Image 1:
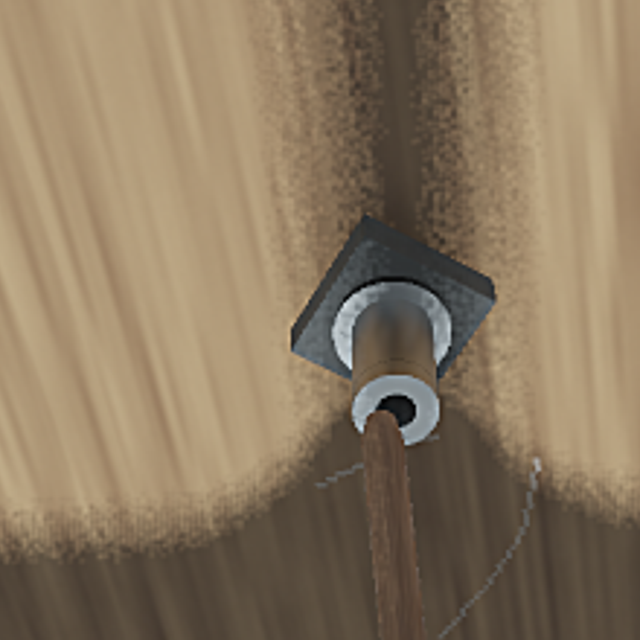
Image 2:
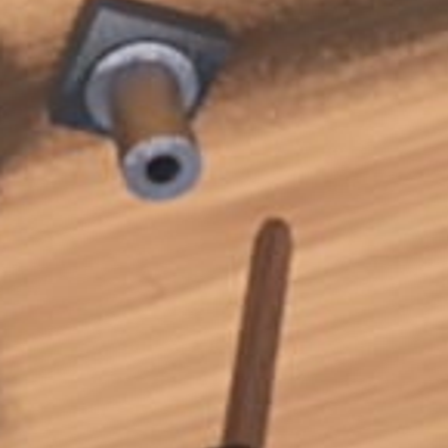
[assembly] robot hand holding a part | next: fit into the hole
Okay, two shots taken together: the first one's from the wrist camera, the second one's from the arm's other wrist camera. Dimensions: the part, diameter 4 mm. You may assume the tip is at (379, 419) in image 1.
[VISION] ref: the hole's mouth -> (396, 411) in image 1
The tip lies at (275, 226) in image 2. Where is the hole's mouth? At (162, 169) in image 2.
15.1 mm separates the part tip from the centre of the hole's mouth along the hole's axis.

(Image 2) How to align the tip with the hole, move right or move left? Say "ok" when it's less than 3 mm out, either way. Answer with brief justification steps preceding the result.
Tip at (275, 226), hole at (162, 169)
Gap along the axis ≈ 15.1 mm
Pushed straight in, it lands at (246, 138)
Its miss has a component of 89.4 px right
Scale that way ≈ 9.15 px/mm
Offset = 89.4 / 9.15 = 9.8 mm
So: Left
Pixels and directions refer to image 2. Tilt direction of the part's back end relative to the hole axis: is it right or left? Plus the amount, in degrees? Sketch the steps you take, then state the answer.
Tip at (275, 226)
20 mm back along its center line: (252, 380)
If it were straight, that would be at (322, 365)
The difference has a component of 71.1 px left
At about 10.79 px/mm, that's 71.1 / 10.79 = 6.6 mm
Its back end leans asin(6.6 / 20) = 19° that way, so its tip points right
So: Left, 19°
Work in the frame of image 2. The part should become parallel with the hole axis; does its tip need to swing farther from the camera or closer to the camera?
Farther
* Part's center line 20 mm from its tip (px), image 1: (399, 602)
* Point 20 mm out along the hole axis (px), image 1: (401, 531)
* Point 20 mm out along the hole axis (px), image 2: (194, 291)
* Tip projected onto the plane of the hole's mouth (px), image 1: (376, 332)
